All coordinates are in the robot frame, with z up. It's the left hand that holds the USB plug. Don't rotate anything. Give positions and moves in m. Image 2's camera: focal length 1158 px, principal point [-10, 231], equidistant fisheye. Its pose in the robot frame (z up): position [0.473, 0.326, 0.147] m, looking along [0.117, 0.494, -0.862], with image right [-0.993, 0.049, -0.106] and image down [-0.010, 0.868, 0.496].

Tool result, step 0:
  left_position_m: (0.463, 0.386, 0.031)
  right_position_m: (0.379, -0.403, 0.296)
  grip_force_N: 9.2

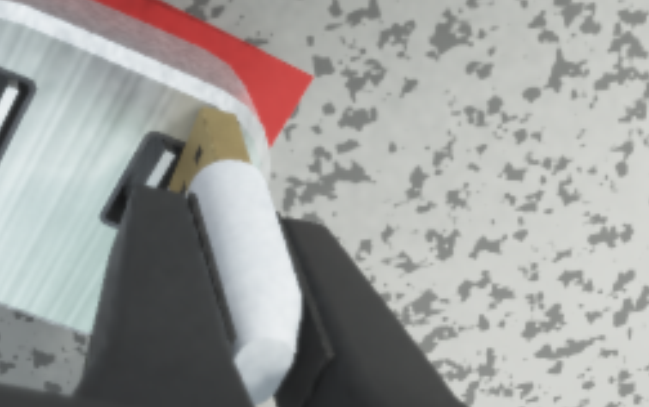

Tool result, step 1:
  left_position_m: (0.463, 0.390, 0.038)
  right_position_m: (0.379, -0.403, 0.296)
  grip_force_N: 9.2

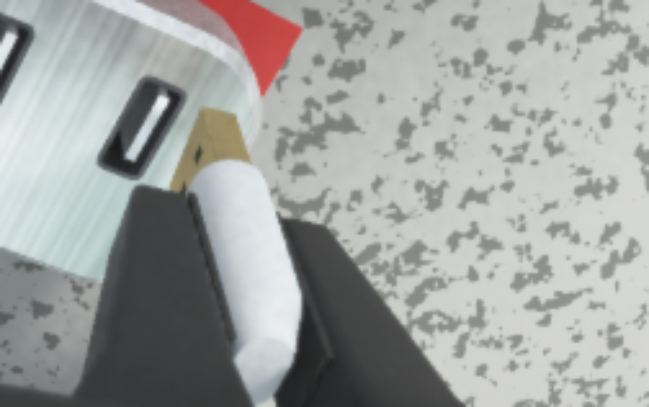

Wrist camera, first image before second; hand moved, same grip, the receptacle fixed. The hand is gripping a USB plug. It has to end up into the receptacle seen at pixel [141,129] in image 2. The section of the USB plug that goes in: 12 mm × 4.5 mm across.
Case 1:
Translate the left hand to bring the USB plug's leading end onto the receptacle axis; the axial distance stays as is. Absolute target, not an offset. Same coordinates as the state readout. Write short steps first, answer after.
Now at (0.463, 0.390, 0.038)
Move by (0.006, 0.001, 0.001)
x: 0.463 + 0.006 = 0.469
y: 0.390 + 0.001 = 0.391
z: 0.038 + 0.001 = 0.039
=> (0.469, 0.391, 0.039)
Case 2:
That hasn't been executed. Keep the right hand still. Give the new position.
(0.379, -0.403, 0.296)
